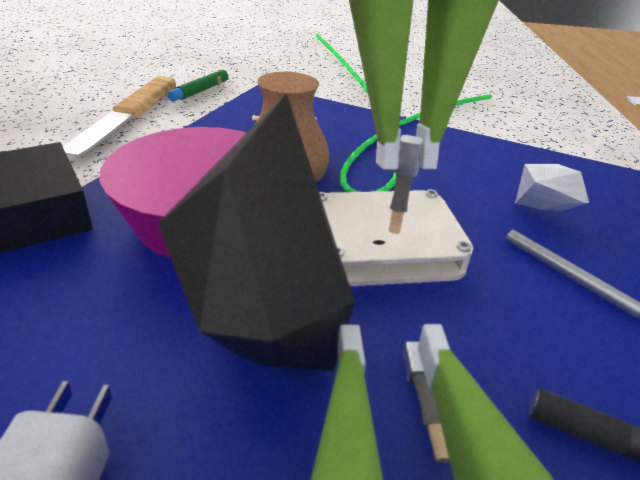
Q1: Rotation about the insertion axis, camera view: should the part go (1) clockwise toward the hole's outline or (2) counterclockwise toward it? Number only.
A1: 2

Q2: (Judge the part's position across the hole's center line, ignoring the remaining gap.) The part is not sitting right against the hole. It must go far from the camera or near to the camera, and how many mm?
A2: Near to the camera, by 2.7 mm.

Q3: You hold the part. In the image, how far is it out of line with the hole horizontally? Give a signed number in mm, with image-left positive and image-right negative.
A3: -5.8 mm

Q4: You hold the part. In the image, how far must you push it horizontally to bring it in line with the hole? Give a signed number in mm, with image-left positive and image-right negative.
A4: +5.8 mm

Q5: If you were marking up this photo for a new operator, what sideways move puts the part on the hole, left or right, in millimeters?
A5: Left, 5.8 mm

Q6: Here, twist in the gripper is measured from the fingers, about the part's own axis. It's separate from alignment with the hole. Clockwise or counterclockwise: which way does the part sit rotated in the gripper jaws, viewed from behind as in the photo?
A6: Clockwise

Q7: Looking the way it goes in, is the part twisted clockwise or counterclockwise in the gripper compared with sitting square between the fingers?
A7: It's twisted clockwise in the gripper.

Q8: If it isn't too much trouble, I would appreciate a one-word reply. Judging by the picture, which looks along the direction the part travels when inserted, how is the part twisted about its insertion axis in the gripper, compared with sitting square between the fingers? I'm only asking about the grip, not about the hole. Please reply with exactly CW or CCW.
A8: CW
